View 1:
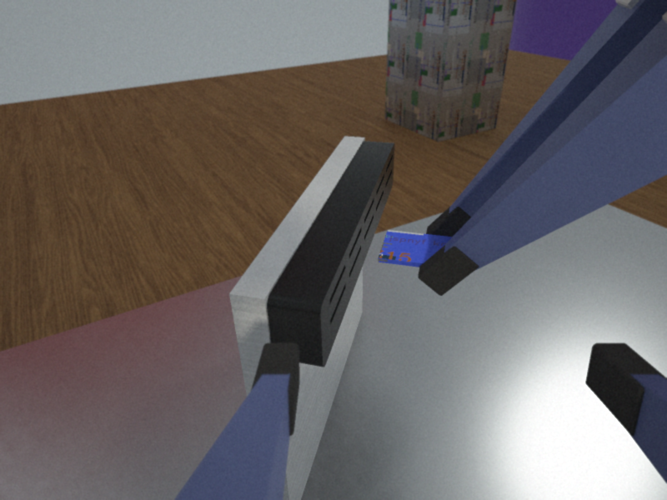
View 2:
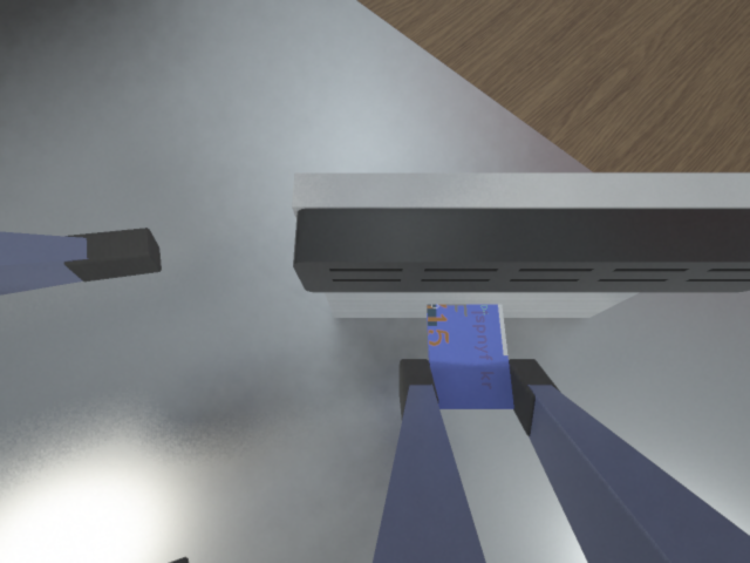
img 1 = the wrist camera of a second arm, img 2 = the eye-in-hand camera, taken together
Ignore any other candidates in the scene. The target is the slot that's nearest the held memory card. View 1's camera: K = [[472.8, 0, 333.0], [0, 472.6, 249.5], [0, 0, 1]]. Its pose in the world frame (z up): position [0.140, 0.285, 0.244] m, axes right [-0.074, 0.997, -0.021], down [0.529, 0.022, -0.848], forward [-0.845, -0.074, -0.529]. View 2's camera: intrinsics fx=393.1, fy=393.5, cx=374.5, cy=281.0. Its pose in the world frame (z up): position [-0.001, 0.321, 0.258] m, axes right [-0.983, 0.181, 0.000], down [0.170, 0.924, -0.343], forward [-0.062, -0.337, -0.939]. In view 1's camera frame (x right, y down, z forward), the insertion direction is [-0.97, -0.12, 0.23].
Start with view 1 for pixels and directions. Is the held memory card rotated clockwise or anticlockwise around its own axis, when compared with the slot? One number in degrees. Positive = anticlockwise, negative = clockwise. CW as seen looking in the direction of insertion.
0

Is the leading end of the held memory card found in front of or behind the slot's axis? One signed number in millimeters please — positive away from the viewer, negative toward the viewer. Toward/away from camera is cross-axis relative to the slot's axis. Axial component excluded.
0.0
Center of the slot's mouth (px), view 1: (355, 242)
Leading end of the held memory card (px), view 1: (382, 245)
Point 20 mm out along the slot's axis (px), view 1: (401, 247)
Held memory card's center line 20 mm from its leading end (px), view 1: (429, 250)
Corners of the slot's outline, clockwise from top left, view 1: (361, 226), (361, 231), (349, 259), (349, 254)
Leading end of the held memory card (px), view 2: (463, 305)
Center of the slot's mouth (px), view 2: (460, 270)
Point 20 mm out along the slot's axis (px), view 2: (465, 329)
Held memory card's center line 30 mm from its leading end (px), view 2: (471, 402)
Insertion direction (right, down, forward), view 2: [0.00, -0.94, 0.34]
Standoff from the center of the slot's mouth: 12.1 mm
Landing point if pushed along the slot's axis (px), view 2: (460, 270)
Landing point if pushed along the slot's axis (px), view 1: (355, 242)

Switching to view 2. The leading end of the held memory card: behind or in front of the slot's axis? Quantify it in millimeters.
0.0 mm
